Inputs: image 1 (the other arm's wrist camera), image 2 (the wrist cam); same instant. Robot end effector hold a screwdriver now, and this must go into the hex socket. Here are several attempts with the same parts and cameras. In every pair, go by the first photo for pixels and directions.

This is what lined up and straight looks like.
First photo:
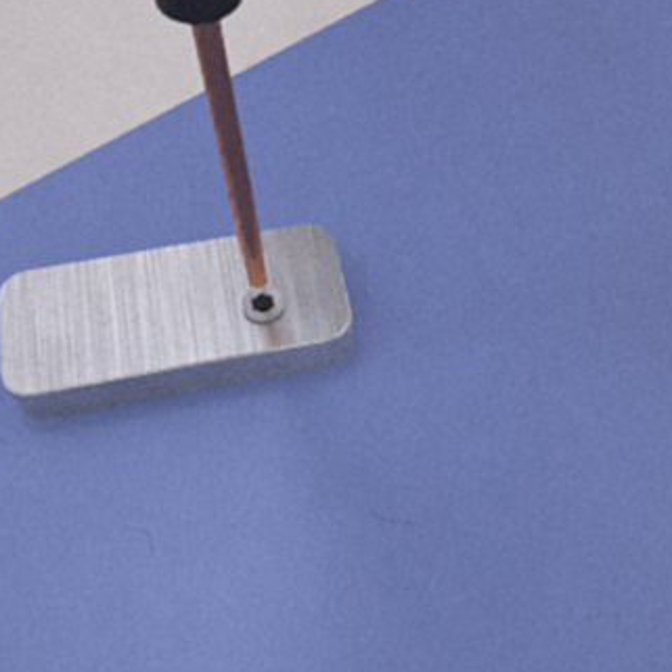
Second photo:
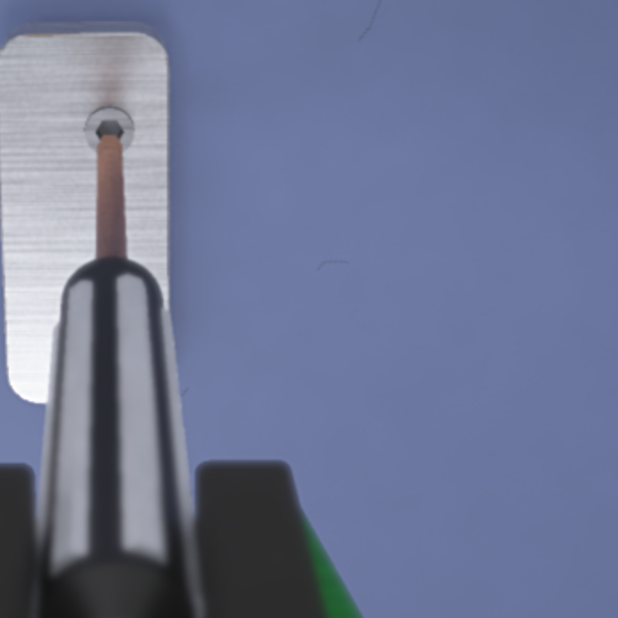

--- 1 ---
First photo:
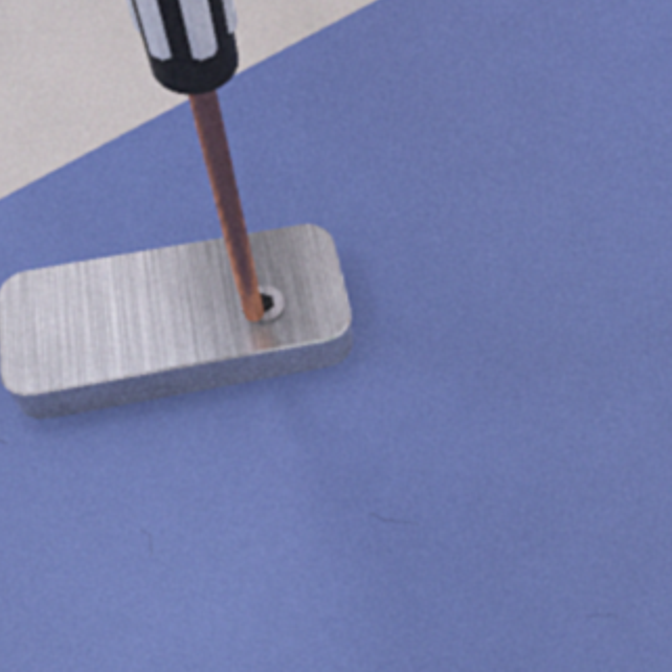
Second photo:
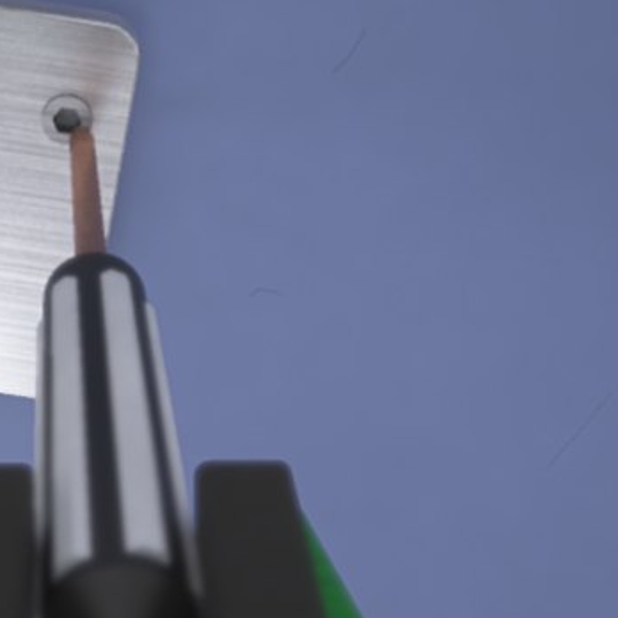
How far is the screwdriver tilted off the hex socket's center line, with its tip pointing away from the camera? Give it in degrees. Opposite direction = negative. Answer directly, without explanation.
2

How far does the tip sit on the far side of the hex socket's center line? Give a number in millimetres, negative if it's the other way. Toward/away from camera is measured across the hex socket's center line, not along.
-2.9

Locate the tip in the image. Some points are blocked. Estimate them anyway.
[254, 313]

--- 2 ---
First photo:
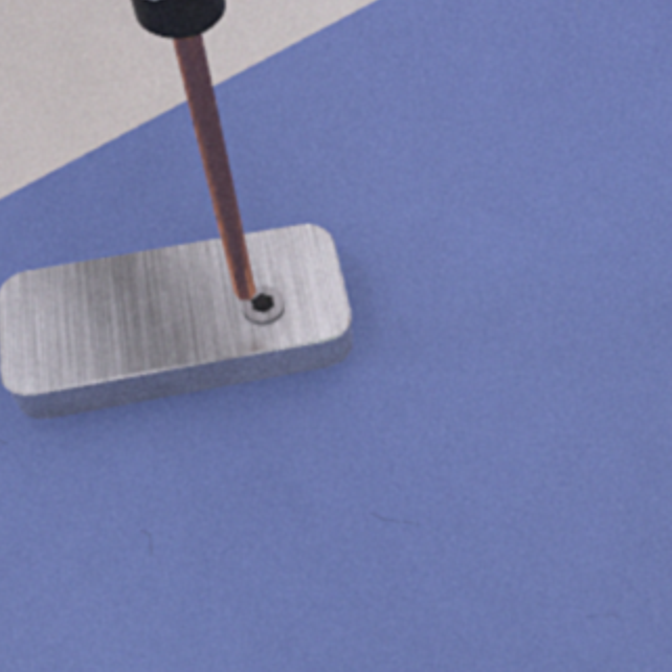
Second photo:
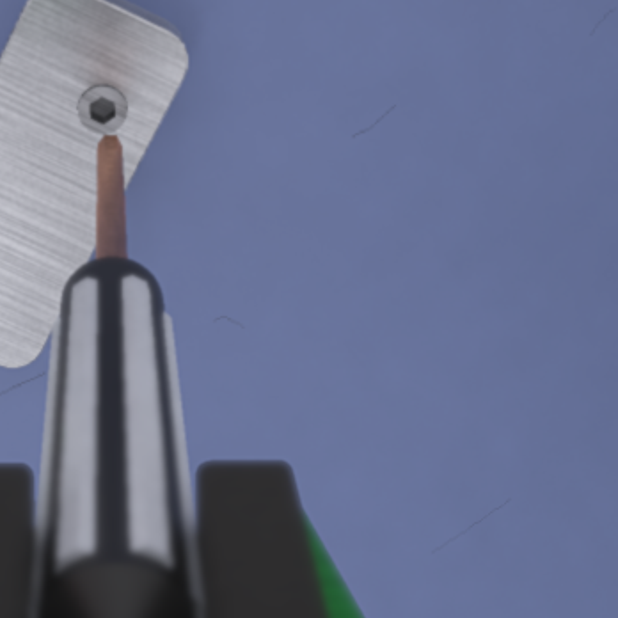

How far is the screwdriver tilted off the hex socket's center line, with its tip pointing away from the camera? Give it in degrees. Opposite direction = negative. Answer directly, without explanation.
0

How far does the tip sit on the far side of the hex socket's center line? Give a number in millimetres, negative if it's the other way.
-2.7

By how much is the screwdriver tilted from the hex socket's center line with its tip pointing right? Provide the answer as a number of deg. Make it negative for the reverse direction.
0

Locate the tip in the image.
[245, 293]

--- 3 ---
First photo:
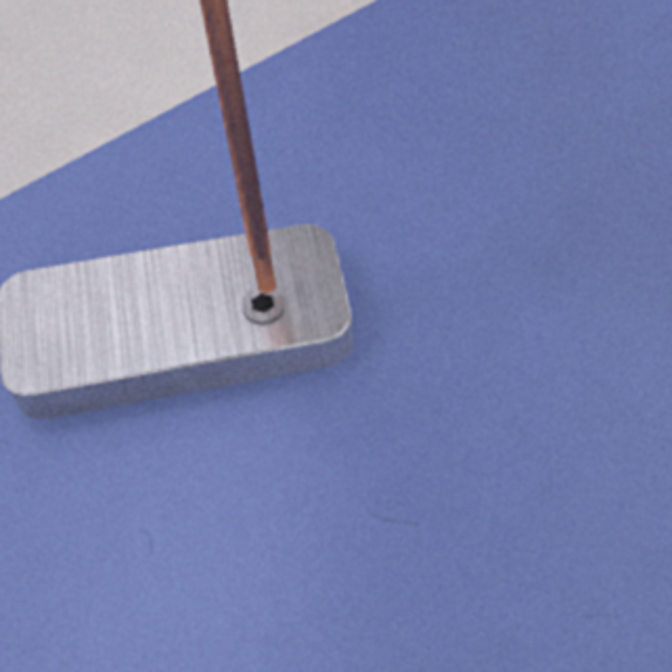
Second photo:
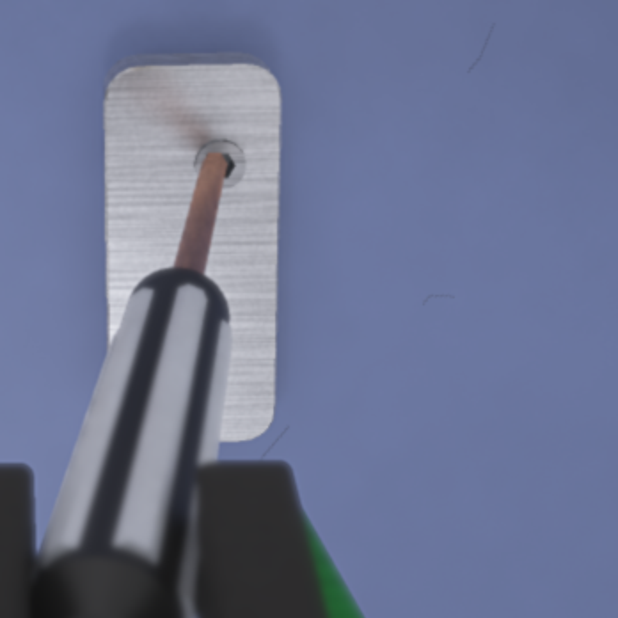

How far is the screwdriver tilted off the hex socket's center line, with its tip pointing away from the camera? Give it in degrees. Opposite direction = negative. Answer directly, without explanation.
-9

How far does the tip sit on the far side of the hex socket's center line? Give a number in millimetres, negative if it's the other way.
1.4

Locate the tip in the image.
[267, 287]

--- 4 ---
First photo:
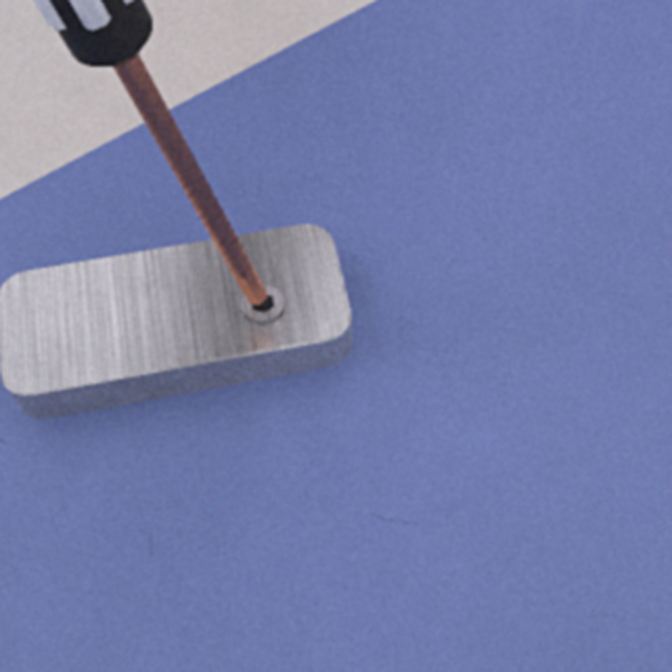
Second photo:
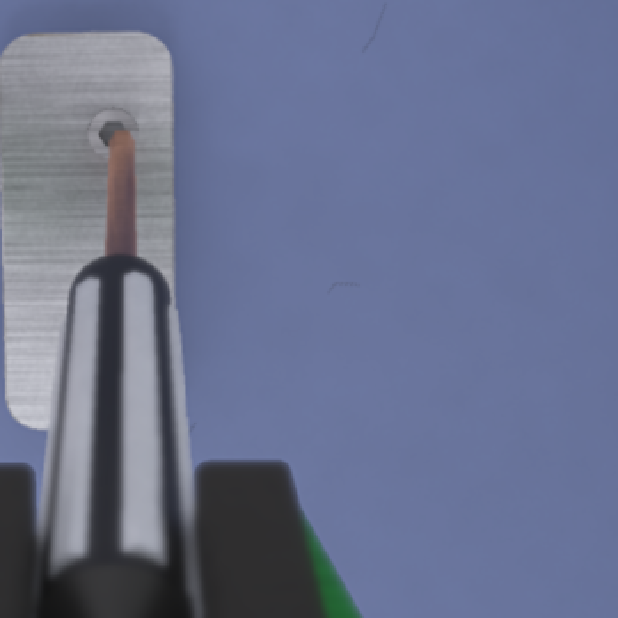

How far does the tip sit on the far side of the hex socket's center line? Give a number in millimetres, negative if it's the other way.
-1.5

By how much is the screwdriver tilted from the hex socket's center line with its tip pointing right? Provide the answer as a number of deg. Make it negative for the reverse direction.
11

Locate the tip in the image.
[257, 297]

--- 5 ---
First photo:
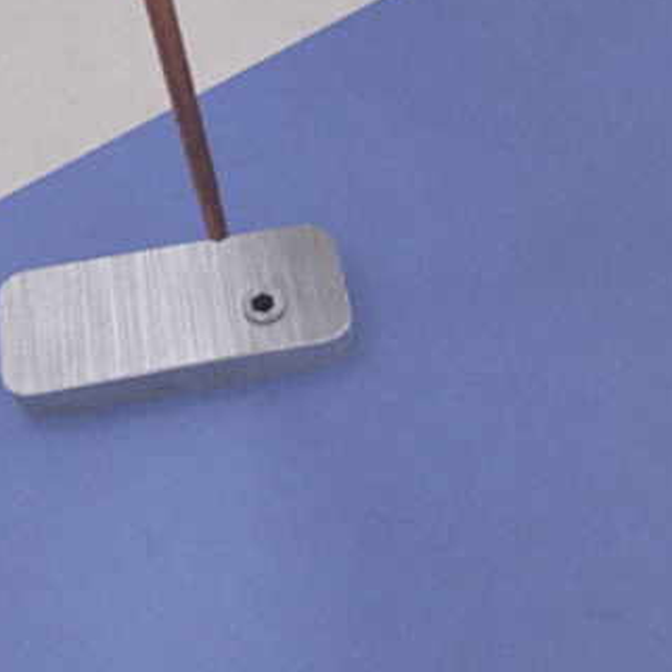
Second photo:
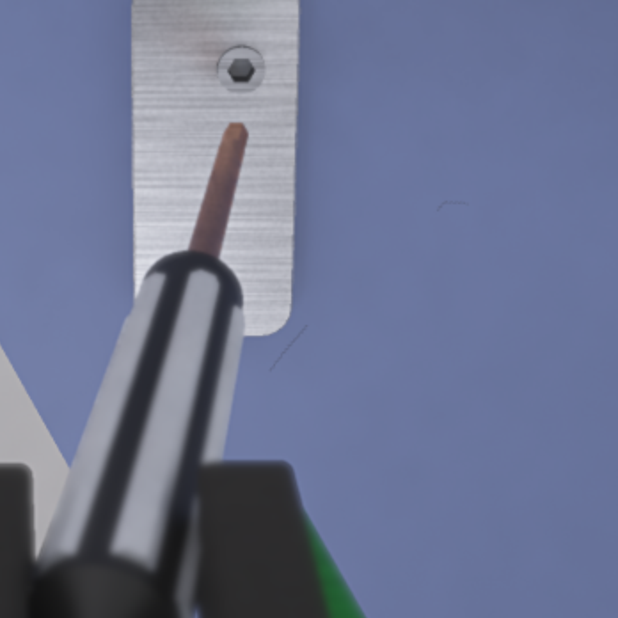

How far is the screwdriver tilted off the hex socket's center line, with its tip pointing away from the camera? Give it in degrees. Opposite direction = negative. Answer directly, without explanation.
-8

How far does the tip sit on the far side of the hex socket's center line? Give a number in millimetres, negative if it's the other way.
2.3

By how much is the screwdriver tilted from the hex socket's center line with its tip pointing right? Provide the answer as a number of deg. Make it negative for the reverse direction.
1

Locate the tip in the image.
[218, 235]
